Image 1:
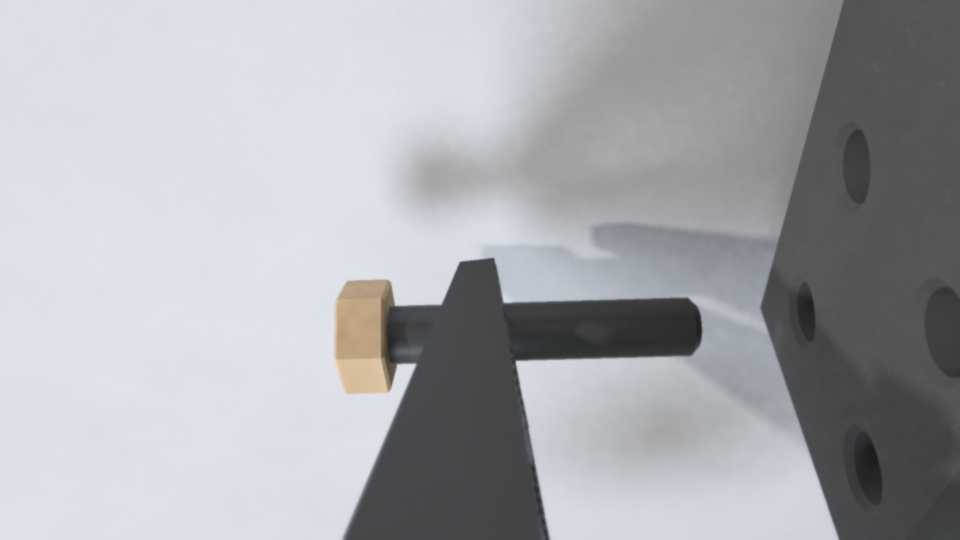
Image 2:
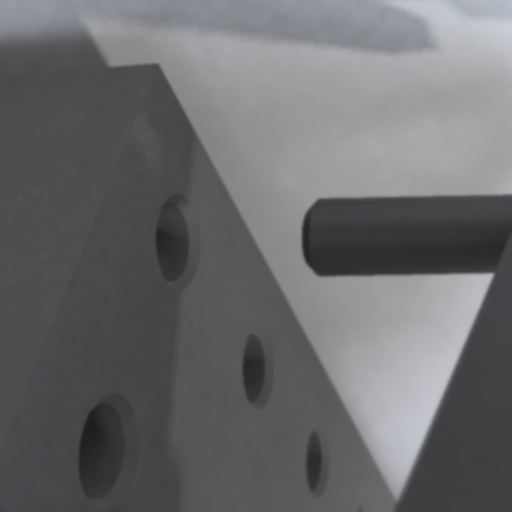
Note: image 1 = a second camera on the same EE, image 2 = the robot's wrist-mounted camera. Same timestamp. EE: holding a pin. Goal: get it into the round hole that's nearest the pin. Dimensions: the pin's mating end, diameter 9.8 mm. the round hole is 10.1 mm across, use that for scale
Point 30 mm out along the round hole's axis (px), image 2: (411, 226)
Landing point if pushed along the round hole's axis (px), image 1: (802, 319)
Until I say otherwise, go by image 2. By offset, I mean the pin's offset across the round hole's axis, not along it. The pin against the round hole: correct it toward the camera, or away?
away
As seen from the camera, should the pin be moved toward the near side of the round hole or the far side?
far
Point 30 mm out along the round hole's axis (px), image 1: (619, 324)
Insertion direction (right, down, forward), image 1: [1.00, -0.07, -0.07]
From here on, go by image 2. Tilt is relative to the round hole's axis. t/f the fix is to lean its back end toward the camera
true
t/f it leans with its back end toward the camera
false
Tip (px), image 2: (309, 237)
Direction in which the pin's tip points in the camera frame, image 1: [1.00, -0.03, -0.01]
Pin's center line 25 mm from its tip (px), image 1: (546, 330)
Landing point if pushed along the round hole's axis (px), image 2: (175, 246)
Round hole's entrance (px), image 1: (801, 312)
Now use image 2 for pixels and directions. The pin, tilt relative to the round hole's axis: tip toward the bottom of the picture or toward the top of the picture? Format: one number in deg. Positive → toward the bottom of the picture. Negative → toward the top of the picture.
-3
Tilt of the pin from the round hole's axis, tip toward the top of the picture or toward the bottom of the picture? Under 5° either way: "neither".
neither
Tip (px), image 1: (696, 326)
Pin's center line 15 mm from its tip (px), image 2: (429, 235)
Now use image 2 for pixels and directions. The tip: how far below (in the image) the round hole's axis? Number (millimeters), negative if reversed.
1
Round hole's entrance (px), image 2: (179, 241)
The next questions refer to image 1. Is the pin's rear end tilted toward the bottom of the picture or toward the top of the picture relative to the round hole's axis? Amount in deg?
2° up
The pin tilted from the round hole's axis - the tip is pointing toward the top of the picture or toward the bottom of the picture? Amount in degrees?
2° down
